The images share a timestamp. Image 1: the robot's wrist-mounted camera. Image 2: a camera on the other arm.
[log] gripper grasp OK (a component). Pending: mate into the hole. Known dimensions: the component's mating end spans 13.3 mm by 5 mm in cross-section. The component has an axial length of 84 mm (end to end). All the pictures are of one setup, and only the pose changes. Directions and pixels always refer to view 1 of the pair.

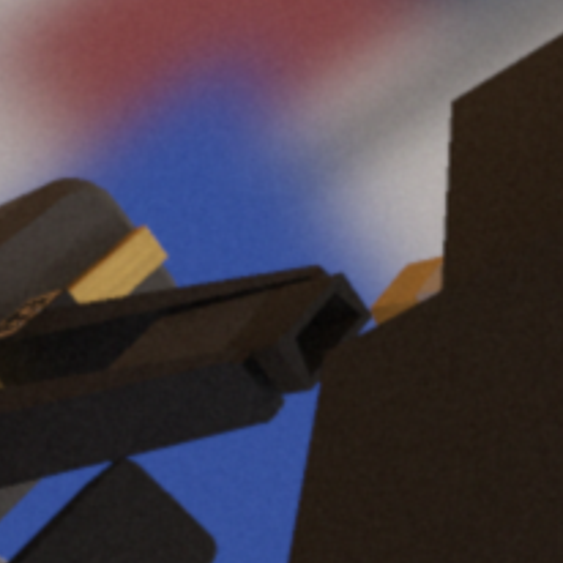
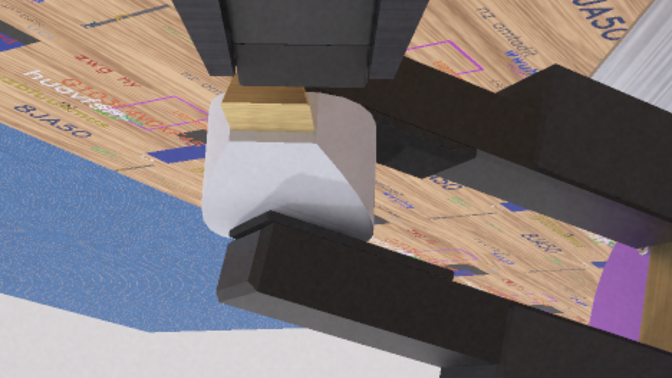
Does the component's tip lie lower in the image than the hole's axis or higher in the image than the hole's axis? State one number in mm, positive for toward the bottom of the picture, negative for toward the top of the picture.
-2.1
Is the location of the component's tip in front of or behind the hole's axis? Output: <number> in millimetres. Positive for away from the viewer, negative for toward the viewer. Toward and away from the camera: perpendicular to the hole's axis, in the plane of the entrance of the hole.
5.2
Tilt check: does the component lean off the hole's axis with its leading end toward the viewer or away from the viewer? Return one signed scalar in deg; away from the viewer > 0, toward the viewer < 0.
3.8
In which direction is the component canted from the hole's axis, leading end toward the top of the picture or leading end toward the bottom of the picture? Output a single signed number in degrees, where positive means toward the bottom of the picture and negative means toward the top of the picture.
-0.7
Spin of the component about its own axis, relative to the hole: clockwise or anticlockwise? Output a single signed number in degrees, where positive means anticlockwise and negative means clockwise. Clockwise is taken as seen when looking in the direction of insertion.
1.8

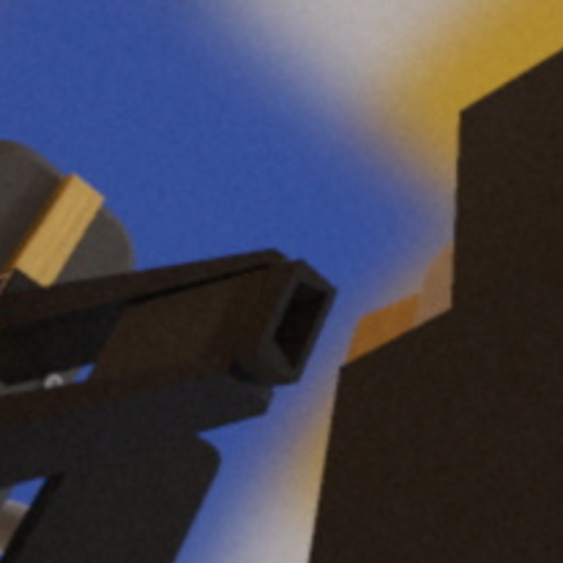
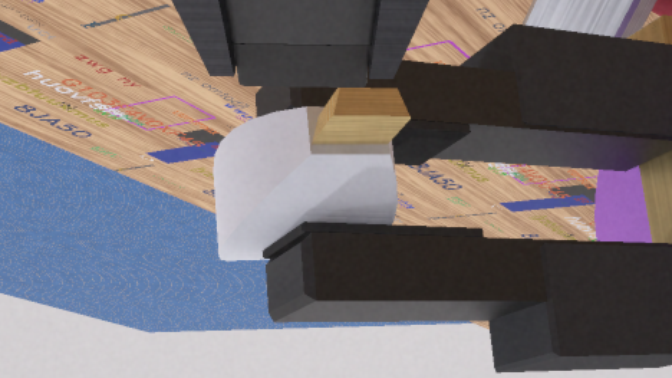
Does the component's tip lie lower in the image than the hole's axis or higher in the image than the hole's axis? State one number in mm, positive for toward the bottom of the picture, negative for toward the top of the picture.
6.8
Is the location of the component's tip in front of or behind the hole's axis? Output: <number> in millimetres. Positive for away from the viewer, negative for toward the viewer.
-8.0
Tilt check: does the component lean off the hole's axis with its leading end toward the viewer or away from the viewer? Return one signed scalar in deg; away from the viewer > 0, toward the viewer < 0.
-11.1
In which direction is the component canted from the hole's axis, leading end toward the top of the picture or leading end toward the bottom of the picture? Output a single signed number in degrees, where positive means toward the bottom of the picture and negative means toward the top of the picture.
8.9
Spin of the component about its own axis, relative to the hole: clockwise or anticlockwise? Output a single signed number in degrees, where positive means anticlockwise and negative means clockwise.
-6.0

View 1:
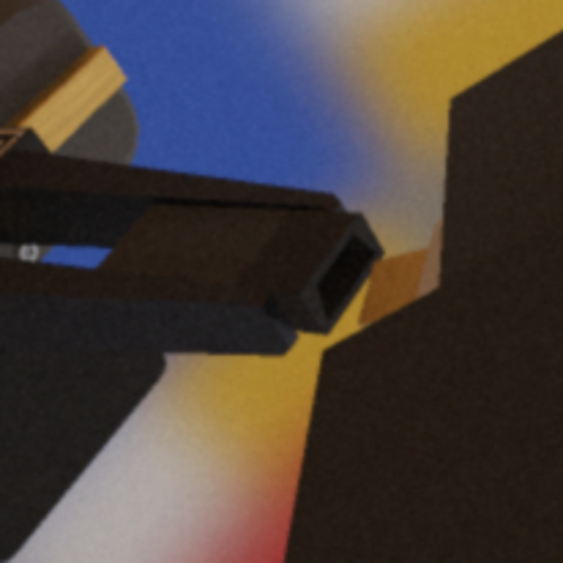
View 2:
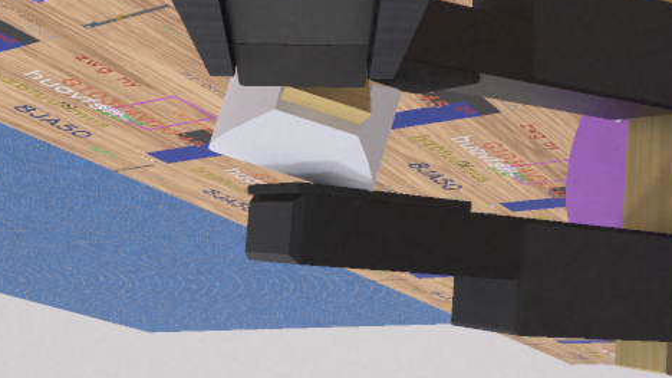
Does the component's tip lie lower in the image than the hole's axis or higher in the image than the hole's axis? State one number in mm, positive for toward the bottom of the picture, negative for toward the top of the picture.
3.6
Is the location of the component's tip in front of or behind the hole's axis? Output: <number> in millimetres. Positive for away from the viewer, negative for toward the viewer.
-2.6
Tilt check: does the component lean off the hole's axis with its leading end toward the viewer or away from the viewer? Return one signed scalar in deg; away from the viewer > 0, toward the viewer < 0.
6.0
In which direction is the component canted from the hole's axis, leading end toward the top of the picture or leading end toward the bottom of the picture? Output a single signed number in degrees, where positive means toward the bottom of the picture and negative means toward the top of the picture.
13.1
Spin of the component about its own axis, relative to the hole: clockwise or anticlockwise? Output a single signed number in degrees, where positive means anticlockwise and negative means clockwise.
15.5

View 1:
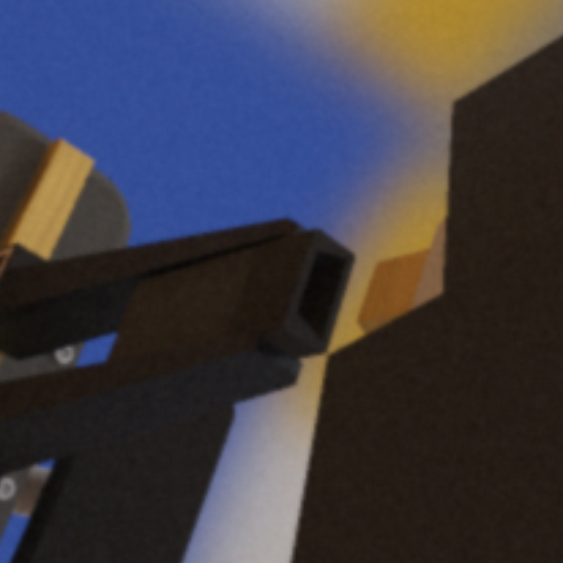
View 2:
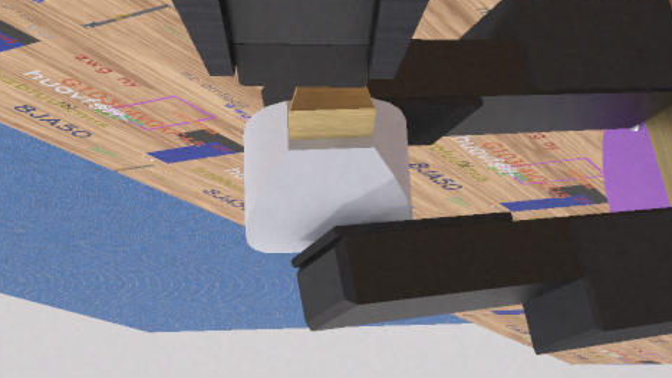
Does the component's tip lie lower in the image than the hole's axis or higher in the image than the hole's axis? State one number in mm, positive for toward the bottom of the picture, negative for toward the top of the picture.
3.4
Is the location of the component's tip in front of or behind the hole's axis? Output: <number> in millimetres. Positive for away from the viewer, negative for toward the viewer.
-2.4
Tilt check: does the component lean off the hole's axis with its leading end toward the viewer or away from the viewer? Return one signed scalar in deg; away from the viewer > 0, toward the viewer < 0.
0.0
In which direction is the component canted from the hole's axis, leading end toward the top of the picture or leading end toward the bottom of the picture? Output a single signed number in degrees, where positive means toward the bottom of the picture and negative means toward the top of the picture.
0.0
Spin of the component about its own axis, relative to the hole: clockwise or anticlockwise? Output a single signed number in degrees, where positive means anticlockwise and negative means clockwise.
-3.0
